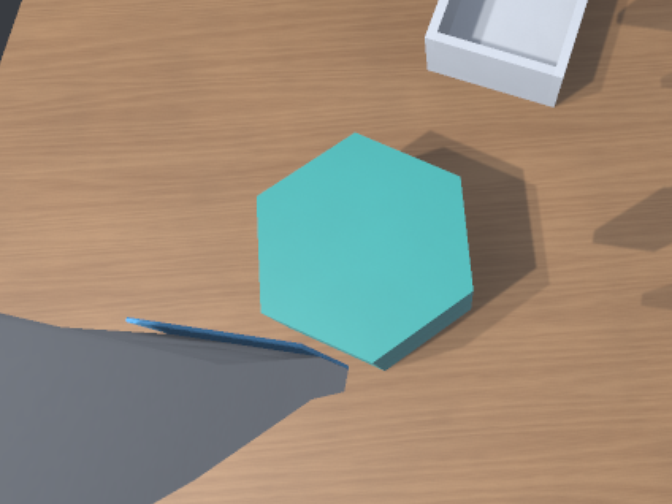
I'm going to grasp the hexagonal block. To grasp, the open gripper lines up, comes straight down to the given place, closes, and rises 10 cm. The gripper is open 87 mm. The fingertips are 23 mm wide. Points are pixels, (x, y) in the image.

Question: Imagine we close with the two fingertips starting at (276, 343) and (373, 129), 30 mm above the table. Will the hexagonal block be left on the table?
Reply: No.
